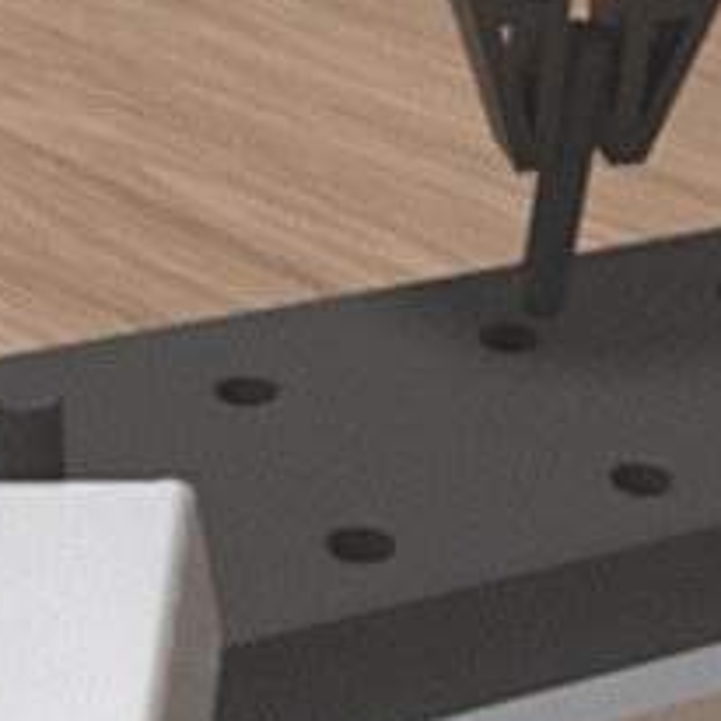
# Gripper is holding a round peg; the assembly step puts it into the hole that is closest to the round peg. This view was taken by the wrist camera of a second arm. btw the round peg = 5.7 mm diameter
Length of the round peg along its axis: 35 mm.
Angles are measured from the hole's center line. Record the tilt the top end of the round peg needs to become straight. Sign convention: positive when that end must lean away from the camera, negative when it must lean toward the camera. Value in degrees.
2°

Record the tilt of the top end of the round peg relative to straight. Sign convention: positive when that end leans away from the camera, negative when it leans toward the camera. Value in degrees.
-2°

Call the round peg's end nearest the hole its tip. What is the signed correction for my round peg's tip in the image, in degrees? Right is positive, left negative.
6°

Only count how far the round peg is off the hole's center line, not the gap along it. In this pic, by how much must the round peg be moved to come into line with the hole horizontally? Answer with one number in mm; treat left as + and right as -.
+3 mm

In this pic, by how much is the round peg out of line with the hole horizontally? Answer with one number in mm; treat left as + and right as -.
-3 mm

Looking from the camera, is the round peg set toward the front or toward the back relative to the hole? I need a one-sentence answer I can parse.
It is set toward the back.
